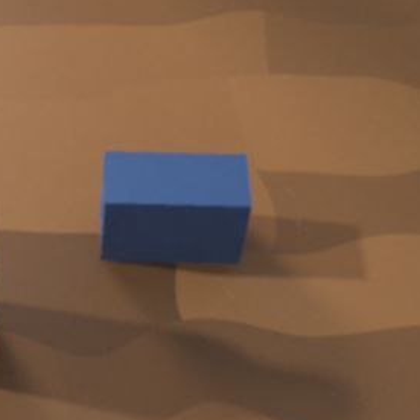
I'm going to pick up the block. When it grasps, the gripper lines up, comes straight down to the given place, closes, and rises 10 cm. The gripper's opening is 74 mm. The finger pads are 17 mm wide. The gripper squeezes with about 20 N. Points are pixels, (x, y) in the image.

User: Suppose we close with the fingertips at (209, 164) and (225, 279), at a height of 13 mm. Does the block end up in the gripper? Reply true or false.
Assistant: true
